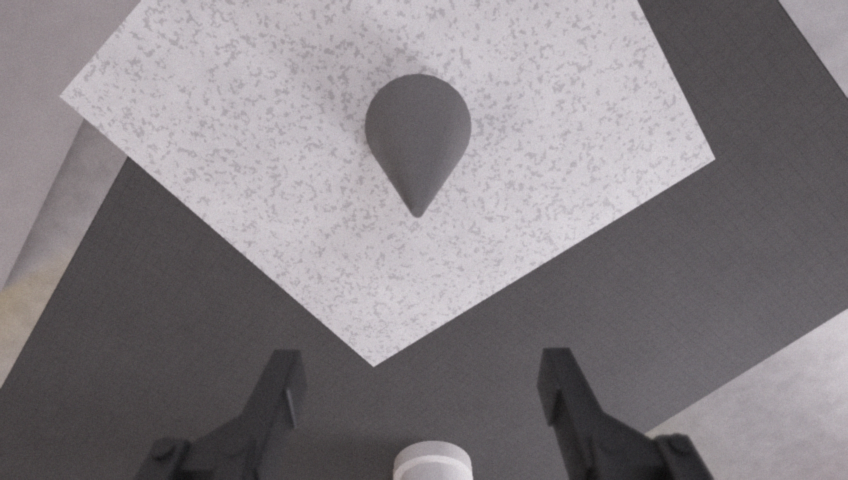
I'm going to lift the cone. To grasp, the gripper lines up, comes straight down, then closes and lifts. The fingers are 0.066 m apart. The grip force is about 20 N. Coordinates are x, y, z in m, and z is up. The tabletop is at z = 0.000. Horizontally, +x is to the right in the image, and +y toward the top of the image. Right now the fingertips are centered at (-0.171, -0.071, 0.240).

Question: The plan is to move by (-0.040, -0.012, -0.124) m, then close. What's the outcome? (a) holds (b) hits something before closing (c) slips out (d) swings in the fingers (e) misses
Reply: b

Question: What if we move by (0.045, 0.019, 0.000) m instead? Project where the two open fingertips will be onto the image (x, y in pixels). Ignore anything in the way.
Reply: (466, 313) and (719, 311)

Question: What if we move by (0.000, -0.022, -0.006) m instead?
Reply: (317, 405) and (526, 404)

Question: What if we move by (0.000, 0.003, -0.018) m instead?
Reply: (315, 319) and (527, 317)

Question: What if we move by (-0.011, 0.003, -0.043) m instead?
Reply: (297, 273) and (482, 272)

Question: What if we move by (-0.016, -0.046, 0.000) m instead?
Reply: (273, 471) and (473, 469)

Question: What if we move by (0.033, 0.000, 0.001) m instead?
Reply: (423, 369) and (658, 368)
